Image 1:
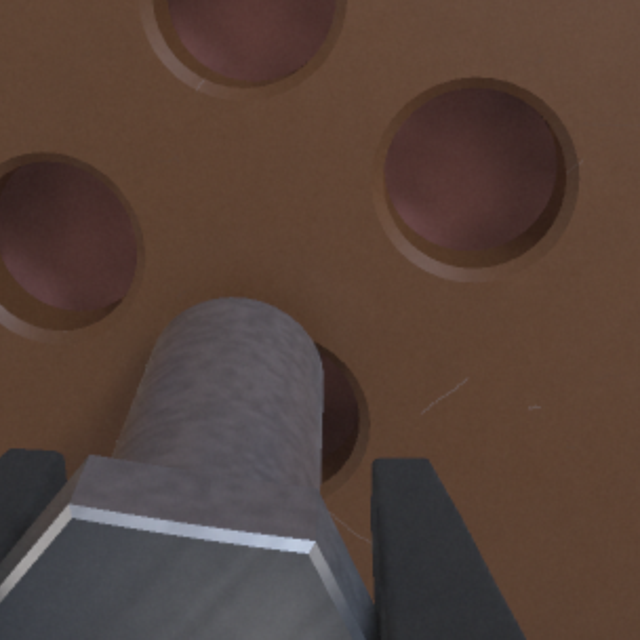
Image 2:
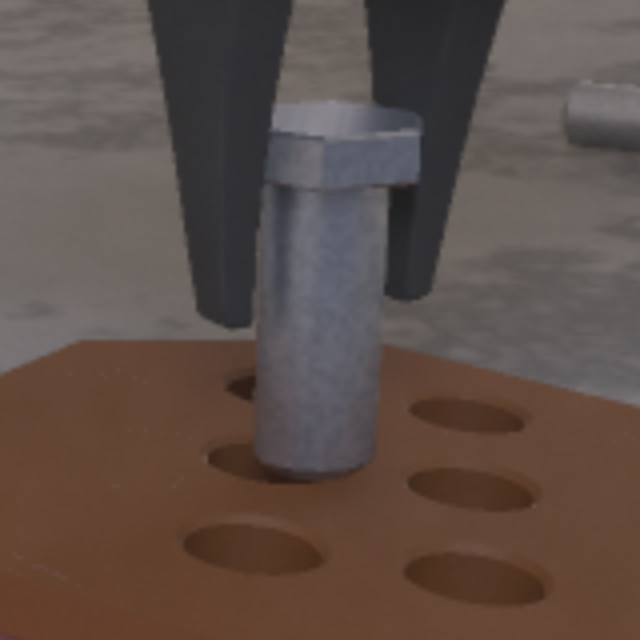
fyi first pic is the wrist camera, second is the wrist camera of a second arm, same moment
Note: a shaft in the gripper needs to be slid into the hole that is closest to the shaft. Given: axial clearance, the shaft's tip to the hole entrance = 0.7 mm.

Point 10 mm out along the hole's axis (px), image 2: (279,385)

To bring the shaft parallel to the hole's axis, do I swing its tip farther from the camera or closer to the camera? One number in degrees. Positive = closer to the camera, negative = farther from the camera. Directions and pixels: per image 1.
-3
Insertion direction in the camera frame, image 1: [0.06, -0.11, 0.99]
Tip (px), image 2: (313,465)
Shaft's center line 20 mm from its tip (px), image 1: (215,478)

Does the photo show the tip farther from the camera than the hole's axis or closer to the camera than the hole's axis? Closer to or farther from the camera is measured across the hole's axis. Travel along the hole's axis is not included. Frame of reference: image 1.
Closer
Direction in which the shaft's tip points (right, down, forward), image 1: [0.00, -0.18, 0.98]
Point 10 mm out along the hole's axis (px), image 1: (257,468)
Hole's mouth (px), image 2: (270,457)
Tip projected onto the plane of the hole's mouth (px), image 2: (313,470)
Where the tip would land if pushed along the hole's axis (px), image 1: (238,366)
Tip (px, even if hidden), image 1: (237,369)
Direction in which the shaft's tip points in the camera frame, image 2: [0.00, 0.93, 0.37]
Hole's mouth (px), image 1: (271,423)

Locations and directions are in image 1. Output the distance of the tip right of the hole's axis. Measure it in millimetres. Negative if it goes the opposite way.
-4.5

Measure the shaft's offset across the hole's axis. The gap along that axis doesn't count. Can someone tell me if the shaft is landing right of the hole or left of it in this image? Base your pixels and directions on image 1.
It's landing left of it.
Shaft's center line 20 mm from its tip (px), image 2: (320,314)
